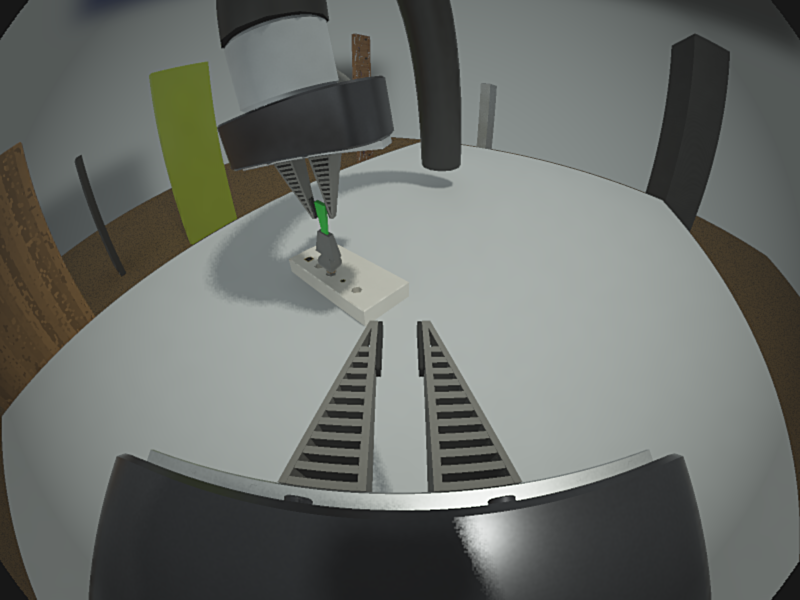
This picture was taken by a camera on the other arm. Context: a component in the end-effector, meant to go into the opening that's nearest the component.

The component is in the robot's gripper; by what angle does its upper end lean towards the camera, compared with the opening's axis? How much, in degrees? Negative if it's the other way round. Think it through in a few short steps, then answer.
If it were straight, the component would be seen about 57° from end-on
It's seen about 44° from end-on
Its upper end leans 57 - 44 = 13° closer to the camera, so its bottom points farther from the camera
Final answer: 13
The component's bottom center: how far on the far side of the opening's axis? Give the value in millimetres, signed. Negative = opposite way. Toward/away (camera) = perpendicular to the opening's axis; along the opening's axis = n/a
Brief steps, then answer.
Bottom at (331, 273), opening at (330, 272)
Gap along the axis ≈ 1.1 mm
Pushed straight in, it lands at (332, 273)
Its miss has a component of 1.3 px closer to the camera
Scale that way ≈ 0.56 px/mm
Offset = 1.3 / 0.56 = 2.3 mm
Final answer: -2.3
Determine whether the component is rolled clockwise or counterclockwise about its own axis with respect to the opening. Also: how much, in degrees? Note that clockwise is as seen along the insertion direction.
Hard to tell from this view: probably between 7 deg clockwise and 35 deg counterclockwise. A closer look or another angle would help.
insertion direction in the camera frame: [0.01, 0.77, 0.64]
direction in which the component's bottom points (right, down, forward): [-0.05, 0.61, 0.79]
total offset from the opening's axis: 2.7 mm
